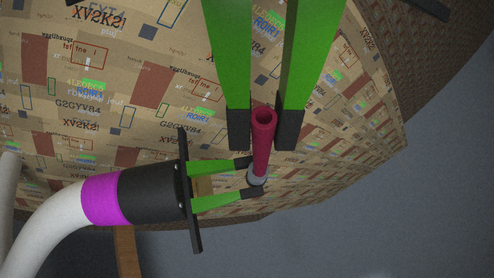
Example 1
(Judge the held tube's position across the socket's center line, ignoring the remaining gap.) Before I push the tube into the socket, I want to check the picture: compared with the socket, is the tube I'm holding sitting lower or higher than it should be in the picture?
lower

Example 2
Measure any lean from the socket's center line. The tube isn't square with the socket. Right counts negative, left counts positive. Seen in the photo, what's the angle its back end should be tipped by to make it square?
-3°

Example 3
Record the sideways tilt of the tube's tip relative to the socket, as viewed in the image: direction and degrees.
Right, 3°
